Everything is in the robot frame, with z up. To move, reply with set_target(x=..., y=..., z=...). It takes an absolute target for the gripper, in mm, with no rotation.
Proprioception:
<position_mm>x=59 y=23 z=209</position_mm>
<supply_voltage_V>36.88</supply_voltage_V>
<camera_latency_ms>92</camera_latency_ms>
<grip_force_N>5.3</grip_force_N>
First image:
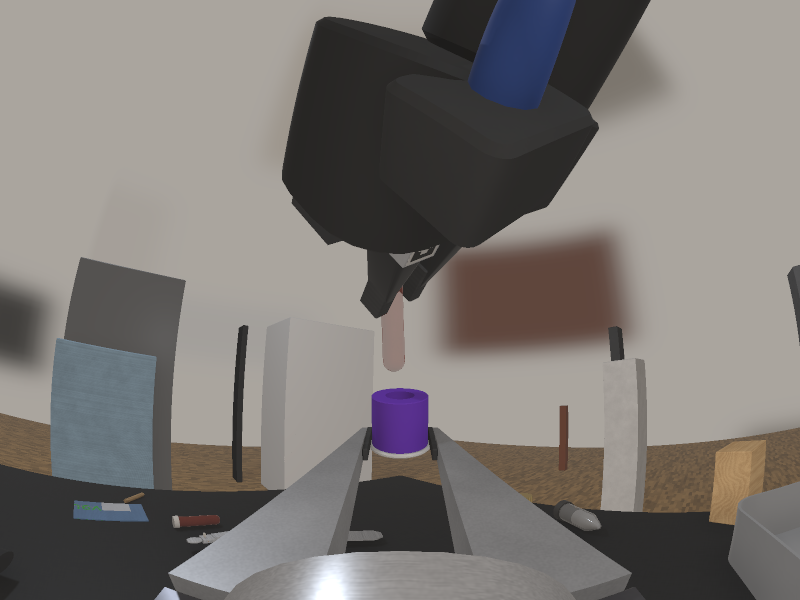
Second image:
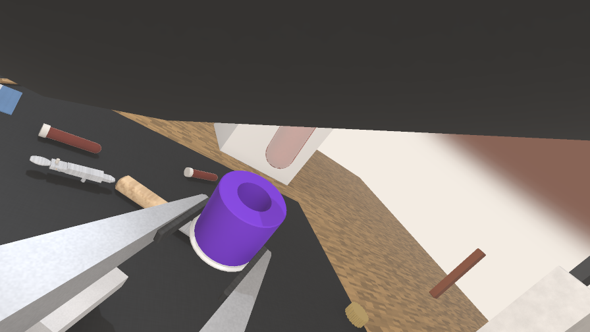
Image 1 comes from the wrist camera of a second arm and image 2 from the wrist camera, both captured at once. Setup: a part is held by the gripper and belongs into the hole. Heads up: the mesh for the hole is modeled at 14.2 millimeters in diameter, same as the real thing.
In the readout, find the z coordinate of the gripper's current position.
209
